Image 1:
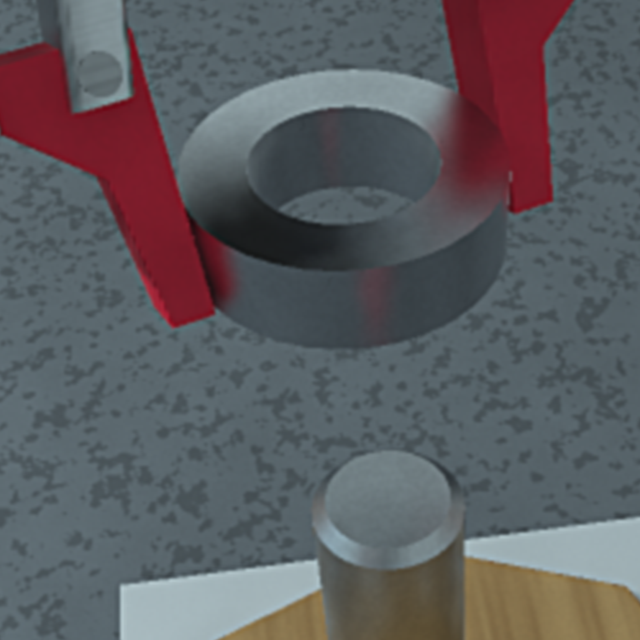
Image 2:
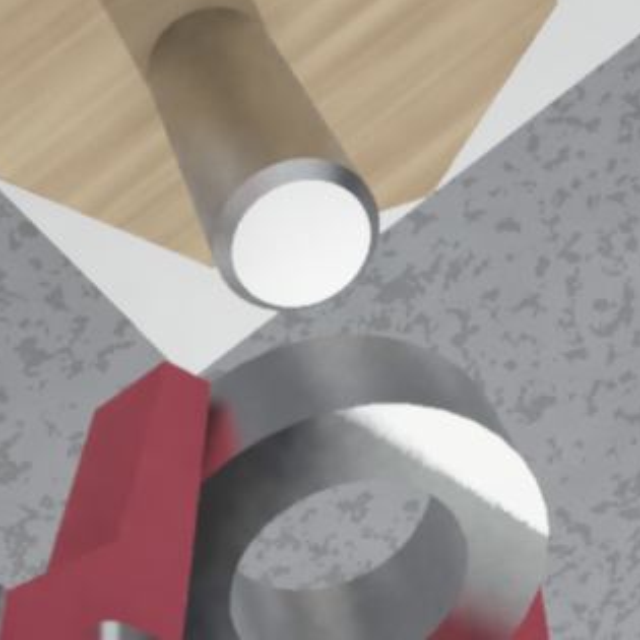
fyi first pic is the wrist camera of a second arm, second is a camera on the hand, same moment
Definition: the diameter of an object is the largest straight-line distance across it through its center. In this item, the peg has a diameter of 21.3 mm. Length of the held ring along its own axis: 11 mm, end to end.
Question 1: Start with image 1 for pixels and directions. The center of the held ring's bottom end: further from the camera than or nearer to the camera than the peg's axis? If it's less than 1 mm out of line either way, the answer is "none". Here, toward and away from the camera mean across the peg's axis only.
further
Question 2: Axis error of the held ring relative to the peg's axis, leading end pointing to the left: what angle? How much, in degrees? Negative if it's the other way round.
1
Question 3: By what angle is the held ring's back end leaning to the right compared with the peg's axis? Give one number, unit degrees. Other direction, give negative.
1
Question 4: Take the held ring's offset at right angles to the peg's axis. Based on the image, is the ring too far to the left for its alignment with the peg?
Yes
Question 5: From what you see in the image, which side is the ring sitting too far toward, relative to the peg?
The left
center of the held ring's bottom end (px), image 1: (348, 243)
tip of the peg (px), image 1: (387, 498)
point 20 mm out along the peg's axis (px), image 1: (381, 397)
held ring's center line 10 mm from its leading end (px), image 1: (344, 173)
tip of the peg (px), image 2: (302, 244)
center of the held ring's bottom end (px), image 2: (323, 499)
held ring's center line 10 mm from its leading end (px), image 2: (347, 570)
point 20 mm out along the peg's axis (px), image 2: (346, 332)
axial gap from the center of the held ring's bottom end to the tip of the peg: 36.8 mm
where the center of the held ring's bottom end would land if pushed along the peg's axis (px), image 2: (246, 304)
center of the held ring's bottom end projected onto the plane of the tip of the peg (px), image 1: (363, 445)
